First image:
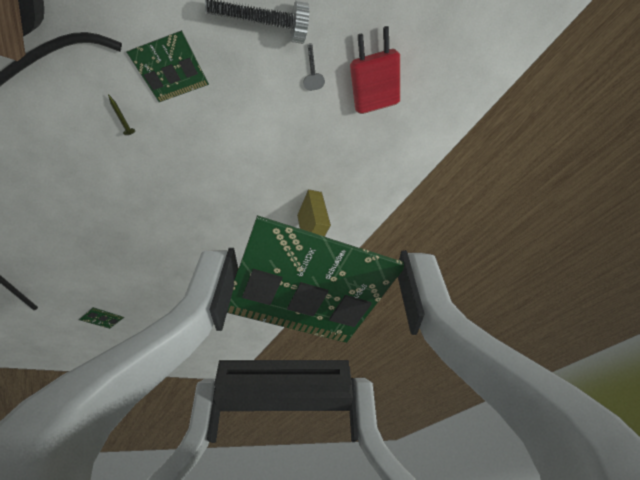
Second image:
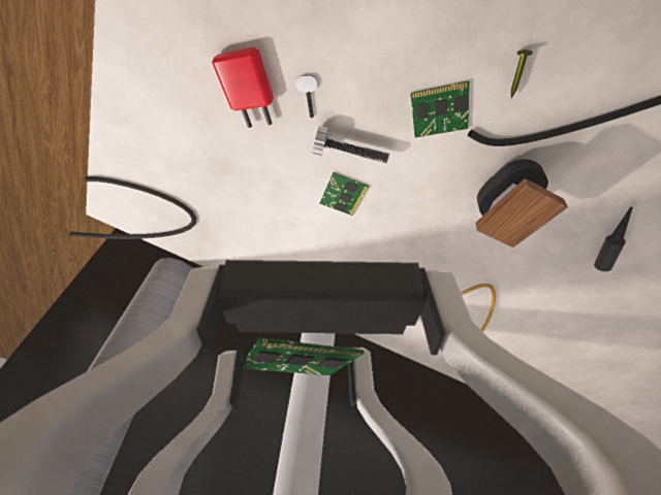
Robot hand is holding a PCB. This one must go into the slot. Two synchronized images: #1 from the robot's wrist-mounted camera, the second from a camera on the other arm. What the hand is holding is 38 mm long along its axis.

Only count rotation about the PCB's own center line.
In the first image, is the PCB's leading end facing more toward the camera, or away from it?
away

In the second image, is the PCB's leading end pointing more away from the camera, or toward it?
toward

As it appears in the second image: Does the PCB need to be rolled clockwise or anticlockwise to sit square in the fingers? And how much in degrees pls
1° anticlockwise
